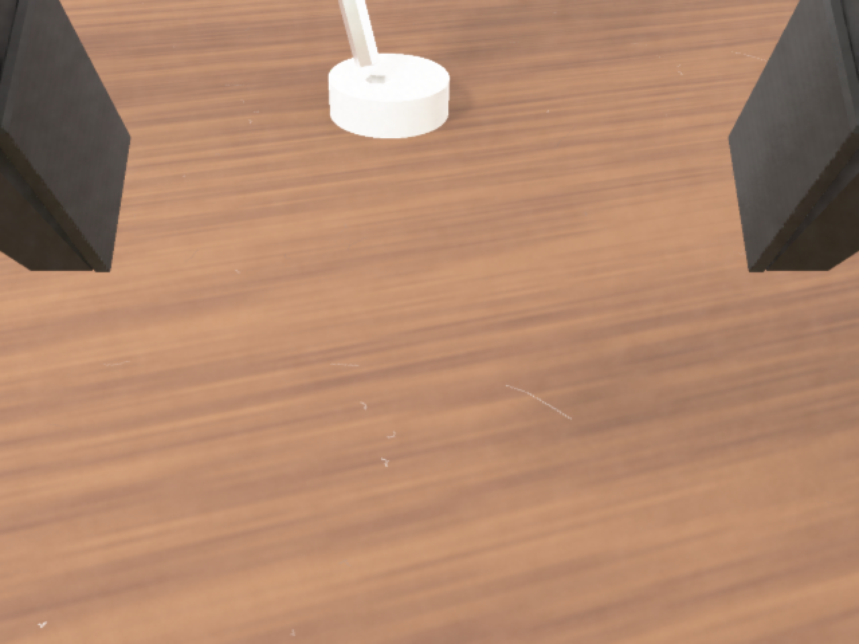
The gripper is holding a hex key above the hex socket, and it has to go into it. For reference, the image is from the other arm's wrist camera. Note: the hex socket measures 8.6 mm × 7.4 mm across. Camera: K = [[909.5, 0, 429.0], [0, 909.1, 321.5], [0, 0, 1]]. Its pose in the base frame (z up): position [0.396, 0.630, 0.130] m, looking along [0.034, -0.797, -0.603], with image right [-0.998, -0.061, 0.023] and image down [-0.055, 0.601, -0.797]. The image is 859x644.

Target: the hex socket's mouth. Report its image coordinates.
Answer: [377, 79]
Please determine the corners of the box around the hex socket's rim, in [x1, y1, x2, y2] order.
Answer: [364, 74, 389, 83]
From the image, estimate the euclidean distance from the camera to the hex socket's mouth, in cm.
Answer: 31.0 cm
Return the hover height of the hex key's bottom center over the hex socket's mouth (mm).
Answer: 5.0 mm
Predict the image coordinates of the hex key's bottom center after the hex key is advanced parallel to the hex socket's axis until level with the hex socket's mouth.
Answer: [368, 80]
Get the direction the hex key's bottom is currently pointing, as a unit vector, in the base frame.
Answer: [-0.26, 0.14, -0.96]
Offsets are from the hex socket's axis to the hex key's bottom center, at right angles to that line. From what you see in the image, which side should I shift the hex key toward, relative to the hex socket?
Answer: The right
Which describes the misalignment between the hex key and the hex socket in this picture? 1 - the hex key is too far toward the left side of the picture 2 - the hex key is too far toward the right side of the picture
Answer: 1
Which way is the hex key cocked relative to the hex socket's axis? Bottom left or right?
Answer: Right
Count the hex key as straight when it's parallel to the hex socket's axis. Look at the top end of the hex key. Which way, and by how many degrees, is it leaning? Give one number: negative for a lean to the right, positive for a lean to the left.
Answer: +13.8°
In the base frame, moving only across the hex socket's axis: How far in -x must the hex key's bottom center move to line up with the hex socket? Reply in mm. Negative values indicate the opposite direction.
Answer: 2.8
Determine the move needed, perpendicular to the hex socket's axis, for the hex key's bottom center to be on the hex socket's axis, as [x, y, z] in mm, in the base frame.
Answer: [-2.8, -1.0, 0.0]
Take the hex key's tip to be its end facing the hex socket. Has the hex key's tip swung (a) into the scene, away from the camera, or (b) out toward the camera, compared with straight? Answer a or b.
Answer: b
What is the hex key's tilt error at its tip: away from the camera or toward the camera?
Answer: The tip is off by 10.2° toward the camera.
